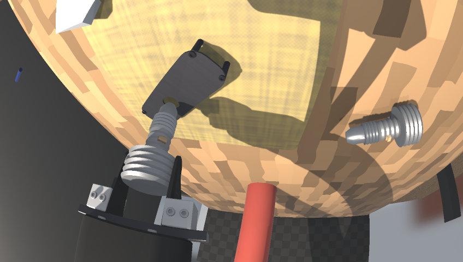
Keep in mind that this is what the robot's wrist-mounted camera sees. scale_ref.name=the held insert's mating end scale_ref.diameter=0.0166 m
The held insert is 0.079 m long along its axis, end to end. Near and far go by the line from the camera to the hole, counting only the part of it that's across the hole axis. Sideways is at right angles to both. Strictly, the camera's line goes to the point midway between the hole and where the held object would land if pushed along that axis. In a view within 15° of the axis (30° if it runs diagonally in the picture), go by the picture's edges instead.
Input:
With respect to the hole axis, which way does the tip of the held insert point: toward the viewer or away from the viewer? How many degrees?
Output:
9° away

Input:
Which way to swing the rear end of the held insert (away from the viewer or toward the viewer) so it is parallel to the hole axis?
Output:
Away

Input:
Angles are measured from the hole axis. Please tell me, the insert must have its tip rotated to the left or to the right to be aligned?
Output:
To the right.

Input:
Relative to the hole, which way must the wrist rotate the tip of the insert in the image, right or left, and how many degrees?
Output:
Right, 5 degrees

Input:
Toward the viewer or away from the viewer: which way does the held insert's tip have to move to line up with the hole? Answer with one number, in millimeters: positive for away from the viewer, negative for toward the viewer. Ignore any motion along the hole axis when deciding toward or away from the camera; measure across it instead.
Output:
-2

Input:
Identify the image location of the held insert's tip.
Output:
(170, 106)

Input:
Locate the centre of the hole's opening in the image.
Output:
(170, 103)

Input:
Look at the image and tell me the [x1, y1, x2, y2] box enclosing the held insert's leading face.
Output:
[165, 102, 175, 110]

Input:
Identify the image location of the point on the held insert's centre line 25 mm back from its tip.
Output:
(163, 126)

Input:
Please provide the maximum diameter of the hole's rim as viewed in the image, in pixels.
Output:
18

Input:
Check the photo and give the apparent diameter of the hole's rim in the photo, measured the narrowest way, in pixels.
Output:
10

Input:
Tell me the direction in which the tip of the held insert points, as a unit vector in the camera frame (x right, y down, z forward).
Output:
[0.03, -0.77, 0.64]

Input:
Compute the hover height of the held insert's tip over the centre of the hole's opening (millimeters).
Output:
2

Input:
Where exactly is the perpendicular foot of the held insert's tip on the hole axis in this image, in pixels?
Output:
(170, 104)

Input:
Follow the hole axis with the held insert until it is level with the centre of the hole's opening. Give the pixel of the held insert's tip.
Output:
(171, 104)

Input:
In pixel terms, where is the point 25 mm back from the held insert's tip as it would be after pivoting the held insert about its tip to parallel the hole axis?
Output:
(160, 128)
